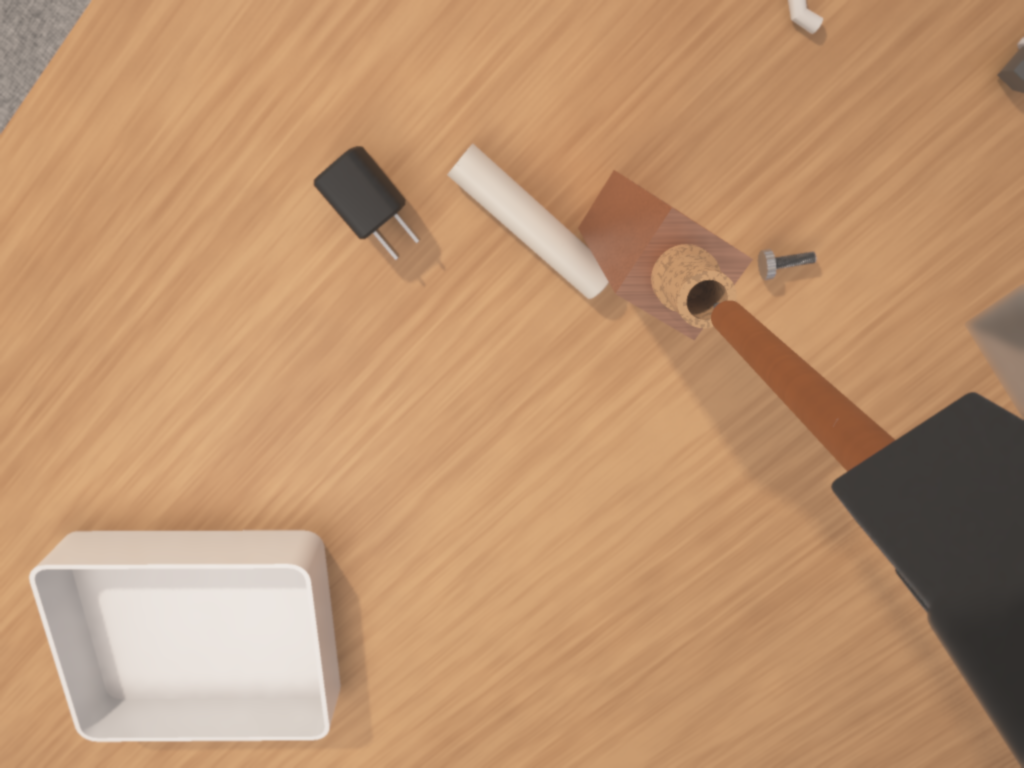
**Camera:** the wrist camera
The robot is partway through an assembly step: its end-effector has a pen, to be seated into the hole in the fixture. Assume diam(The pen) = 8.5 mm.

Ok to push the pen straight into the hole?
Yes. It's lined up and straight, so push it straight in.
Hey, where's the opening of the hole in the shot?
(707, 300)
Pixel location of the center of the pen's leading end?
(715, 304)
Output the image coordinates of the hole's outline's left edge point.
(686, 300)
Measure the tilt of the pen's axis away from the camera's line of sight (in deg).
22.7
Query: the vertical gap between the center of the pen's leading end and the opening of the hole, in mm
7
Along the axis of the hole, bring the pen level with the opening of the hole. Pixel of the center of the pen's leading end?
(708, 297)
